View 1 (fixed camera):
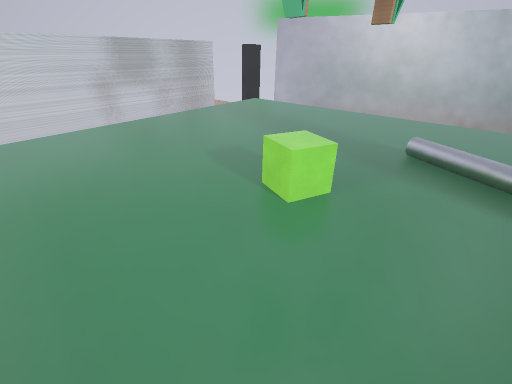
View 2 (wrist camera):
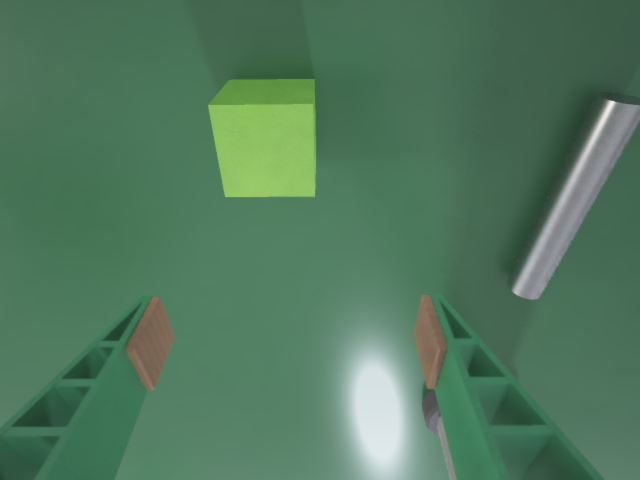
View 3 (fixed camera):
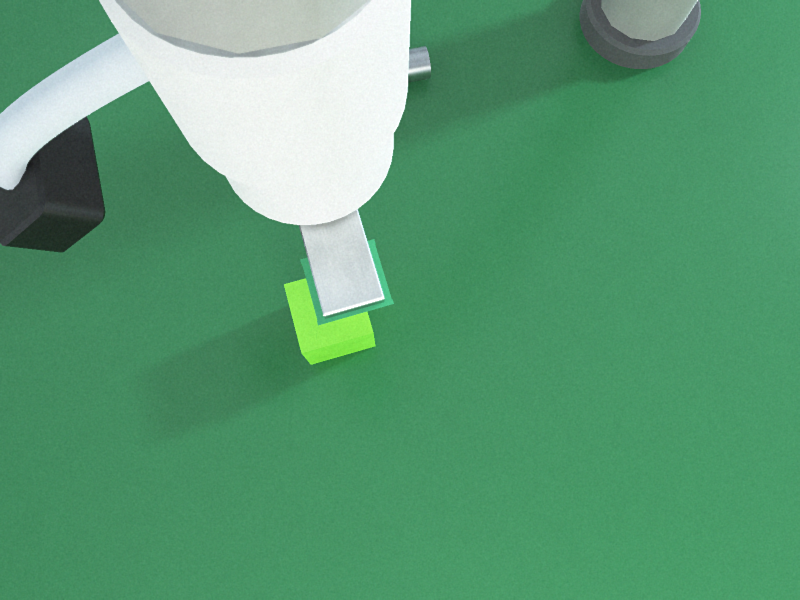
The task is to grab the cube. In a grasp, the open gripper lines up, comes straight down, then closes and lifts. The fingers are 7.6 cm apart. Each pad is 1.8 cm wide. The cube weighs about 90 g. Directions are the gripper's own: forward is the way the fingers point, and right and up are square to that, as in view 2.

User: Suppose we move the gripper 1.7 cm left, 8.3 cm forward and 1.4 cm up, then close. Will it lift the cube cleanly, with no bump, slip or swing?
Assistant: No

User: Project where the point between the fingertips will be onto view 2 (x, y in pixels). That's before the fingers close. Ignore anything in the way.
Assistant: [266, 160]

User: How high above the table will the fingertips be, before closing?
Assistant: 5.2 cm
